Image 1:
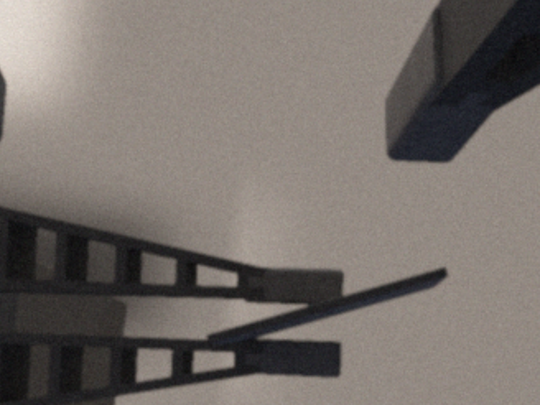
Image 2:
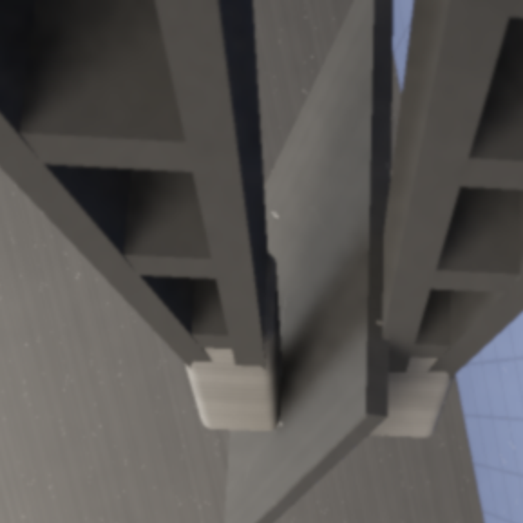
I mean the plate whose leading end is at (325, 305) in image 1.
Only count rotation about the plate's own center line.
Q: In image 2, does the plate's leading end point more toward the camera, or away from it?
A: Away

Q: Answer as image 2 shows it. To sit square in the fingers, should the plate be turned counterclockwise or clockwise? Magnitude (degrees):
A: Counterclockwise, 18°

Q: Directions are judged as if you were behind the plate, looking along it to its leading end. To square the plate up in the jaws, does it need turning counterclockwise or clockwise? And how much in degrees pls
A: Counterclockwise, 18°

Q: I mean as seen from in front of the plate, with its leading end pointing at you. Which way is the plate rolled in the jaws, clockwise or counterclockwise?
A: Counterclockwise
